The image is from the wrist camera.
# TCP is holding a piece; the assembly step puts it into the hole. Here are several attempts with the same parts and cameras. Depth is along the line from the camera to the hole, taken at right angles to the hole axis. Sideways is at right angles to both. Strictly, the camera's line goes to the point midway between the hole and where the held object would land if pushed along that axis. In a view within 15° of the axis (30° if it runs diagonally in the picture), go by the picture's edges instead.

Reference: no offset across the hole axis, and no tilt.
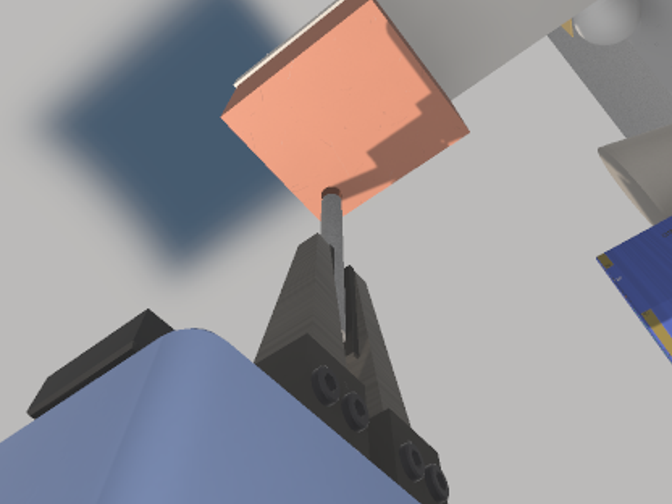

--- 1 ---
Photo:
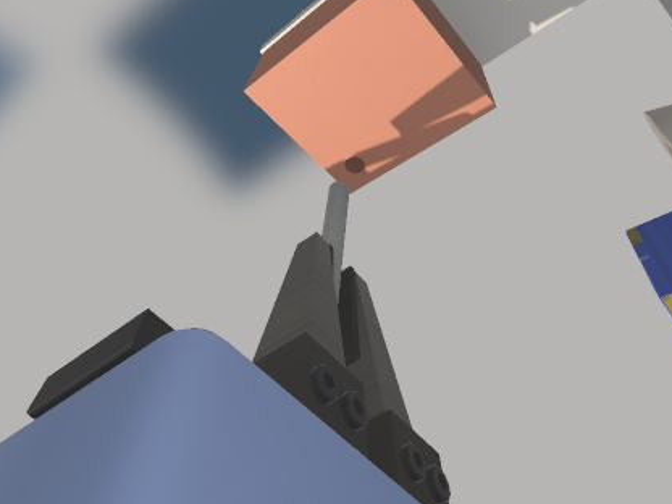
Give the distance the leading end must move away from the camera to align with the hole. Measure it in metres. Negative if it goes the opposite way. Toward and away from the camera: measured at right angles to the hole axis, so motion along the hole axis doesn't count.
-0.002

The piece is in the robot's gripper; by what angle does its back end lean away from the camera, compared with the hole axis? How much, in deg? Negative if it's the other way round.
0.0

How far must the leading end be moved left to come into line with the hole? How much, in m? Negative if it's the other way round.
-0.004

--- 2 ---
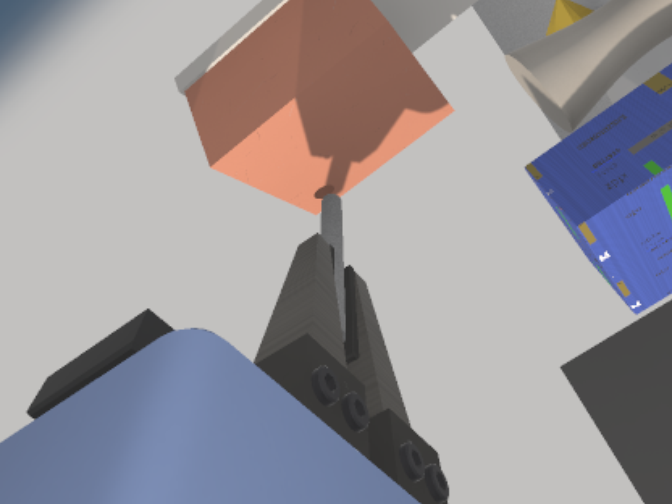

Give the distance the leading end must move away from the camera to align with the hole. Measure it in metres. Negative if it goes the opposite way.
-0.003

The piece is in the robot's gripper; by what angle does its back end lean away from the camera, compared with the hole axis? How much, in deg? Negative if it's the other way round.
-31.6

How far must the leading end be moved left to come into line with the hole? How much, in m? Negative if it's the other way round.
0.001

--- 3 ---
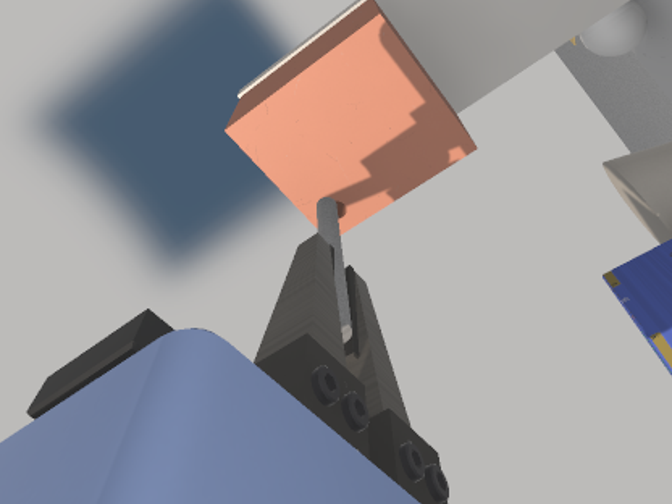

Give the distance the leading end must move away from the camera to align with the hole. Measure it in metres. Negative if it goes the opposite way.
0.002

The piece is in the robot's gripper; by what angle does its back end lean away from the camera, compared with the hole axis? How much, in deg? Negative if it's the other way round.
-2.5

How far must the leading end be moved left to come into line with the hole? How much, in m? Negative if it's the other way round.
-0.003

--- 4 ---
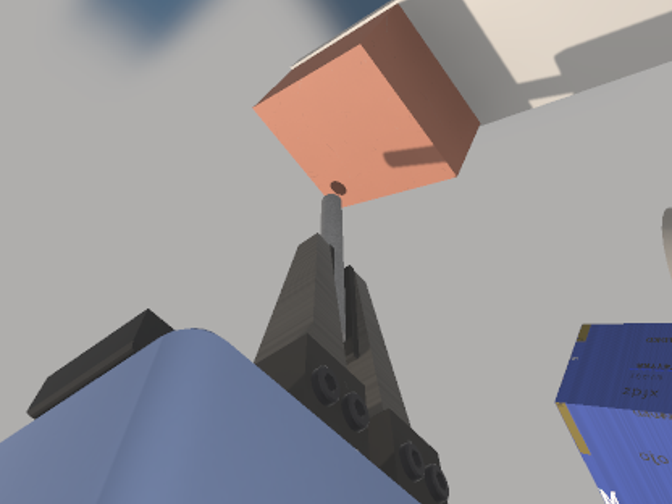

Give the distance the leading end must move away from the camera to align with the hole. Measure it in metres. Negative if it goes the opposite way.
0.020

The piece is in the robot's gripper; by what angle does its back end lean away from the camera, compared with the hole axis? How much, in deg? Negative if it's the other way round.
-26.4

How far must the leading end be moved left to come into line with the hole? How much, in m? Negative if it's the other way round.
0.001

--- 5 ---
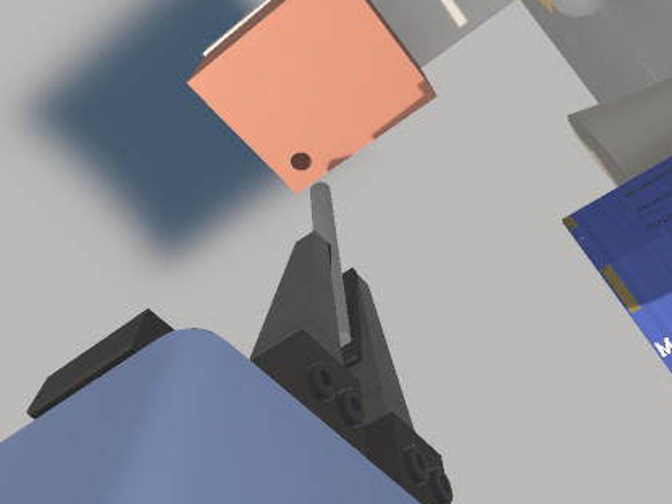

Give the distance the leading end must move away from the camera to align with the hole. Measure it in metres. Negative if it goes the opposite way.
-0.005

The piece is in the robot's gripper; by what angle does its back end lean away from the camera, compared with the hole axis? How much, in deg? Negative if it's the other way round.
4.7

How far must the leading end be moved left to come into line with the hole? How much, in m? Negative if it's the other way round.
0.007

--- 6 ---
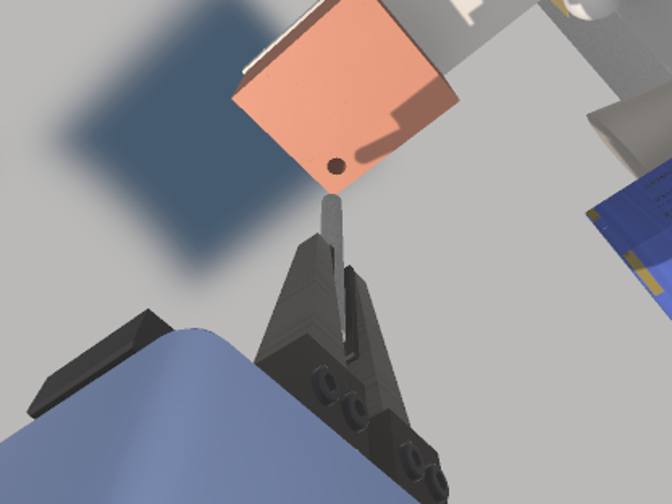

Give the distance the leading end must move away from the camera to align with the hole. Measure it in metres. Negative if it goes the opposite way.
-0.002

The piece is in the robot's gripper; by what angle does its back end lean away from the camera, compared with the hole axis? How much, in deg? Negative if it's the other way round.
0.0

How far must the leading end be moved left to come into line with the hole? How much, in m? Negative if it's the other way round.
-0.002

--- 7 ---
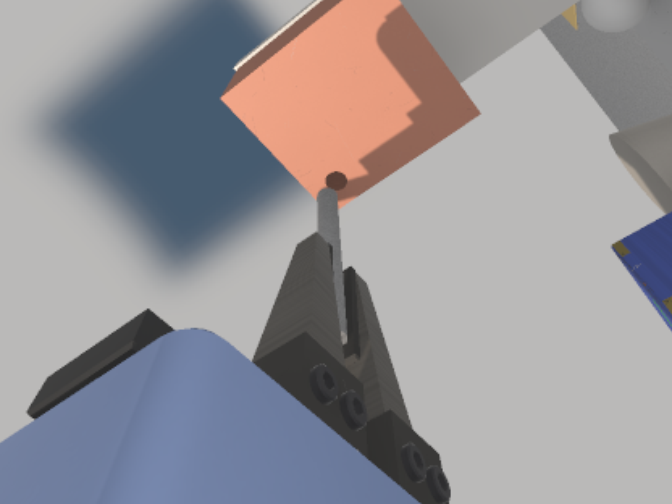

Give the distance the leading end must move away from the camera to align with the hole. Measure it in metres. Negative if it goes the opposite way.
-0.006

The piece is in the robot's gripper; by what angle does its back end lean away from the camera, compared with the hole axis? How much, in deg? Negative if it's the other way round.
3.5

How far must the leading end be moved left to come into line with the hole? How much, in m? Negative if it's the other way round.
-0.003
